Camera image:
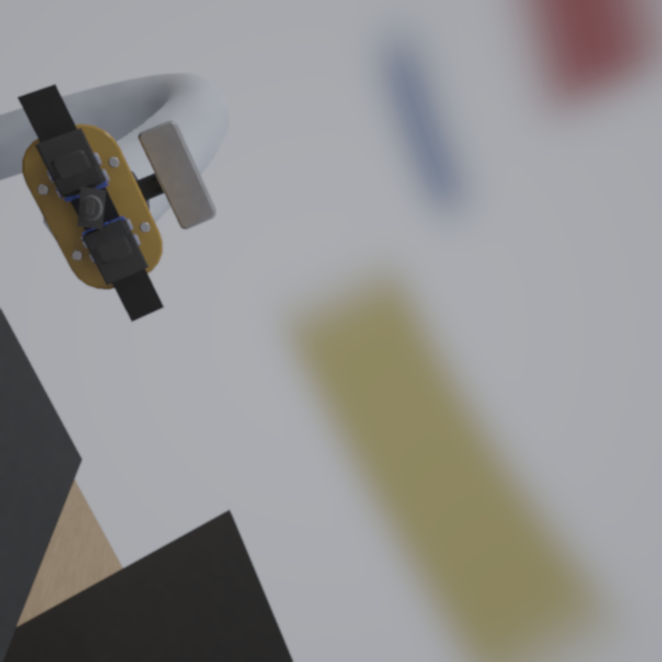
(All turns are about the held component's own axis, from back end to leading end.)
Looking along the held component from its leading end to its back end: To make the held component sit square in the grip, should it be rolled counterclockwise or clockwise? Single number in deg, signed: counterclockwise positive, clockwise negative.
+31
